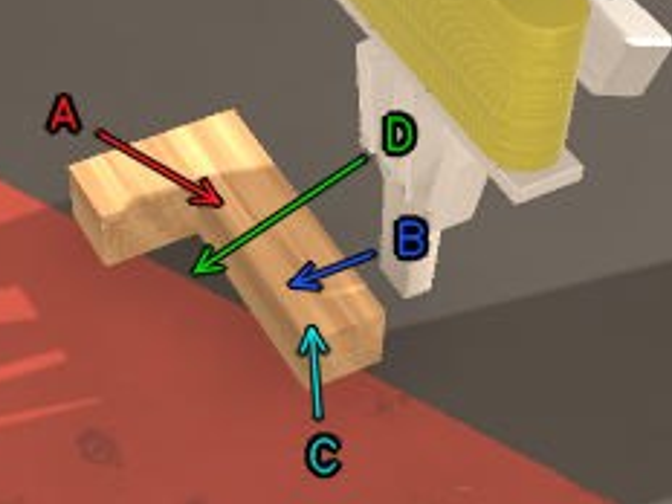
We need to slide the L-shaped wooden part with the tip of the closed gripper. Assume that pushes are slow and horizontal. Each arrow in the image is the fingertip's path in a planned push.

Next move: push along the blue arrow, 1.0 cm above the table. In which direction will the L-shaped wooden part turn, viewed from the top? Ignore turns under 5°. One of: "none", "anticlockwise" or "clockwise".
clockwise
